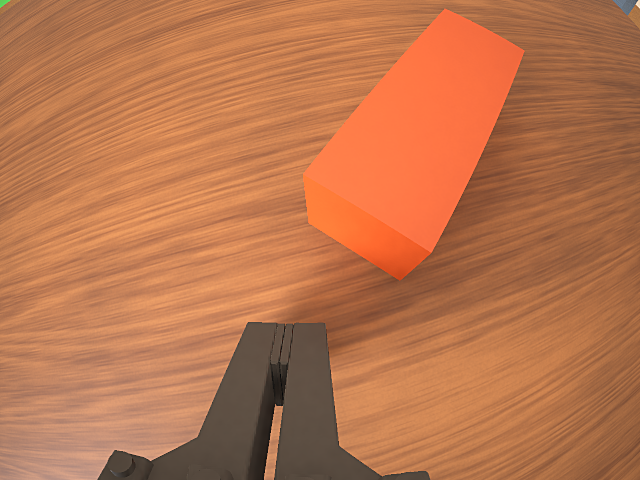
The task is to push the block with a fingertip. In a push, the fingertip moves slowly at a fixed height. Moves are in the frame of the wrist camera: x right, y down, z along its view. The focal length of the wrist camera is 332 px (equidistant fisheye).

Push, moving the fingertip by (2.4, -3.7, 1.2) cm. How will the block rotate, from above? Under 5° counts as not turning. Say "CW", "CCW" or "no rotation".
no rotation
